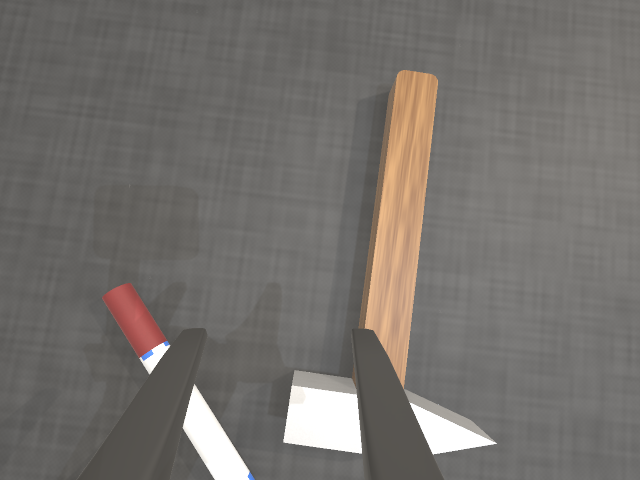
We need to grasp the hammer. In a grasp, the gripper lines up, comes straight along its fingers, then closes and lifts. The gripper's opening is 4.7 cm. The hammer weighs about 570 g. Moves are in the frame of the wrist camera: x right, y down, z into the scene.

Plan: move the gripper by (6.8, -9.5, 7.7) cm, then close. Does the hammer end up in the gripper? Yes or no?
No

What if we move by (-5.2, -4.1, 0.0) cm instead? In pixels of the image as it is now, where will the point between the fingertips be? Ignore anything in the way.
(120, 205)

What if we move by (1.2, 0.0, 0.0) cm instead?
(317, 332)

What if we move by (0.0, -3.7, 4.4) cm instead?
(291, 224)

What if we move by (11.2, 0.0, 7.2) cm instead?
(501, 295)
